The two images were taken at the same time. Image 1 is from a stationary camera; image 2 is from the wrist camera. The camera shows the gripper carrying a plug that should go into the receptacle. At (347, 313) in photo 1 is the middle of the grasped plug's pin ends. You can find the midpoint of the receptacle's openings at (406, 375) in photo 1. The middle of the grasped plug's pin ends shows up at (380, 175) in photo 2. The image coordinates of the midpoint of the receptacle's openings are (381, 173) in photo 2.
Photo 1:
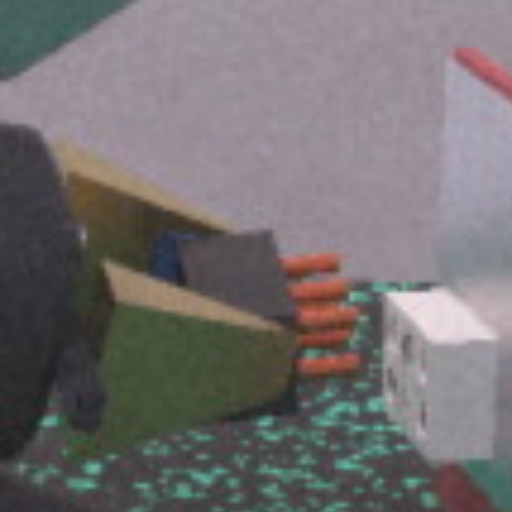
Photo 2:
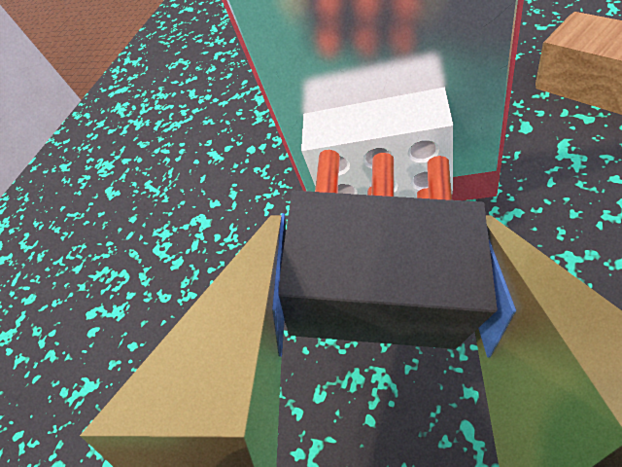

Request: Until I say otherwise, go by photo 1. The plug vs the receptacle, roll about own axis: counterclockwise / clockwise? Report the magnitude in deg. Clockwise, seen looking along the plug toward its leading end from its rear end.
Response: 14° clockwise
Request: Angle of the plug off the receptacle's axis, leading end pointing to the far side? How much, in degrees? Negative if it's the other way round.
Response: -6
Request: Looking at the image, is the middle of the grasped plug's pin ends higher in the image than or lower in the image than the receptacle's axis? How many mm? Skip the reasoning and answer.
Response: 14 mm higher
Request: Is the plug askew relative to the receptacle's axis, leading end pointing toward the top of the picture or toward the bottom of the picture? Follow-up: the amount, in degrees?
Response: 3° up
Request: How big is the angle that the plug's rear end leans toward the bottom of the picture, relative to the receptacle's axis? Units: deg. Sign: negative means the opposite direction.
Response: 3
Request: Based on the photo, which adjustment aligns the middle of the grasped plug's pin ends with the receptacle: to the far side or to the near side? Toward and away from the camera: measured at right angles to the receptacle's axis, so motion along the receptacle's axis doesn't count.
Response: Far side
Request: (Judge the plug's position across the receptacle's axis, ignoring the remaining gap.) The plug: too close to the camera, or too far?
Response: Too close
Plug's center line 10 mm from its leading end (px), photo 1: (303, 318)
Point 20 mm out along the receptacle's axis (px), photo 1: (320, 380)
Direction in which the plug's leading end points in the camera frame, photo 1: [0.97, -0.06, 0.22]
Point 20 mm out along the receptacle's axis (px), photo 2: (385, 231)
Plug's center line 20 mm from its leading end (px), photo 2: (378, 252)
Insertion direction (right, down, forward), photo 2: [0.03, -0.82, 0.56]
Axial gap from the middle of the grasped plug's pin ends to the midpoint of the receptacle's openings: 15 mm
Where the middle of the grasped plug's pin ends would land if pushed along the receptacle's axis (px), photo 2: (376, 132)
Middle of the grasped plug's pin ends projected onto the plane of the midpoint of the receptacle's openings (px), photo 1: (410, 310)
